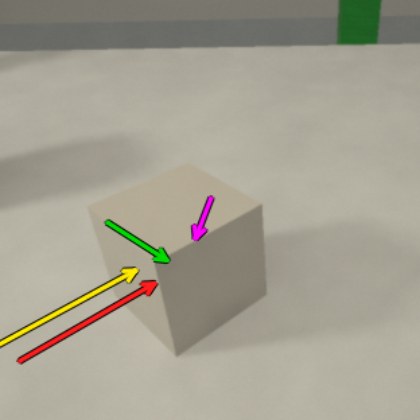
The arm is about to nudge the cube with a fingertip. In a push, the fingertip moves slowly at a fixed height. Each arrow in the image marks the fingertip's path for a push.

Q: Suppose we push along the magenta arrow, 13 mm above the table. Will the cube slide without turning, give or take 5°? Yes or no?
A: Yes
